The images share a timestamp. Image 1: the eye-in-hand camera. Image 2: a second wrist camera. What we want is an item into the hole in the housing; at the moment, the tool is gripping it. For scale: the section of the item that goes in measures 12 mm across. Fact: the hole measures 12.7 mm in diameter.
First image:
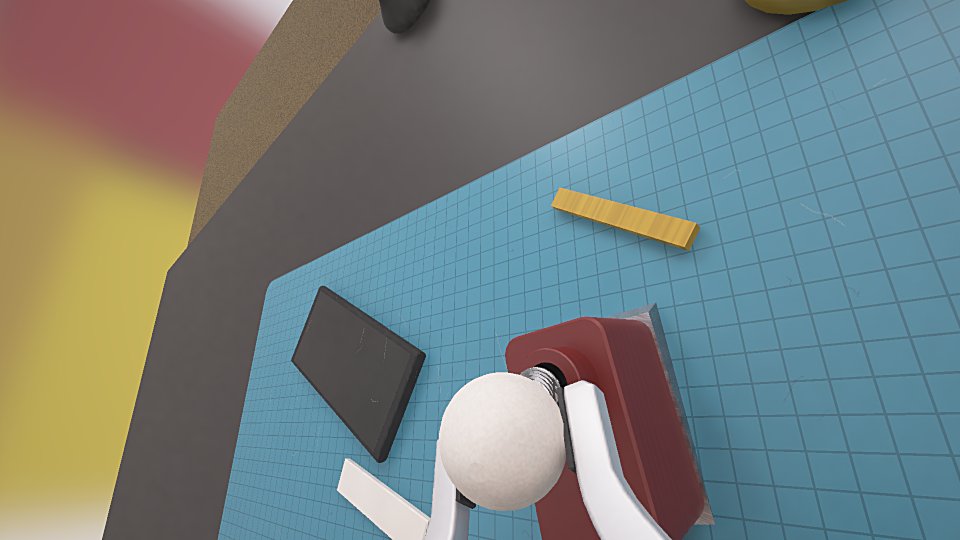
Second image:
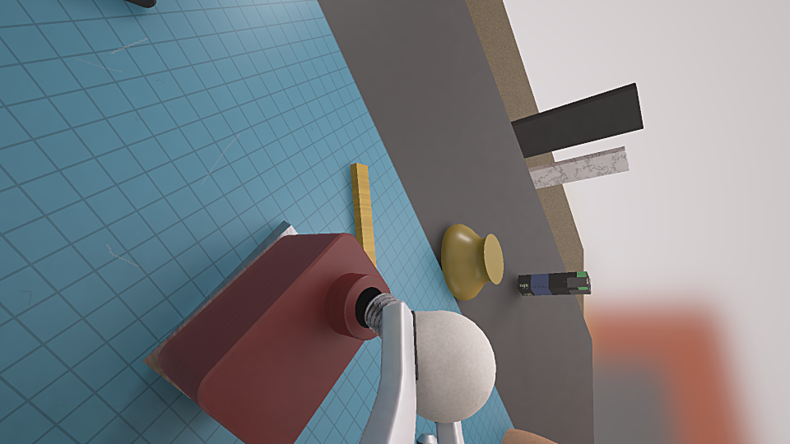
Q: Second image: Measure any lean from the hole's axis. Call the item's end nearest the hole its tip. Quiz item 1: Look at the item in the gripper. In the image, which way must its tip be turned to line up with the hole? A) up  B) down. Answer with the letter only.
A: B

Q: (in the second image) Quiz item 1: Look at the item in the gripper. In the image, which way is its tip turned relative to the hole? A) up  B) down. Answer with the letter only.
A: A
